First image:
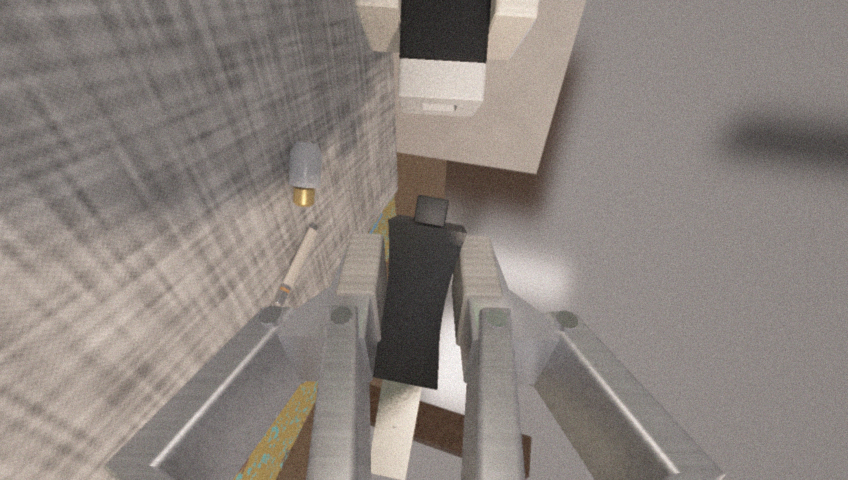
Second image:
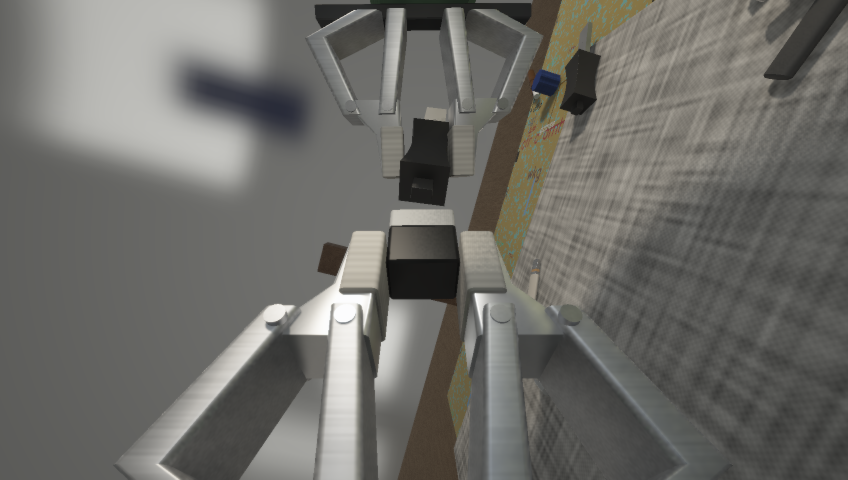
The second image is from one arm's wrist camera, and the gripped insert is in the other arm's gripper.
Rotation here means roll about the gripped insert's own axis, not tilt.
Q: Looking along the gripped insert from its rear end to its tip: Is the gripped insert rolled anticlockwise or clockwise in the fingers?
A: anticlockwise
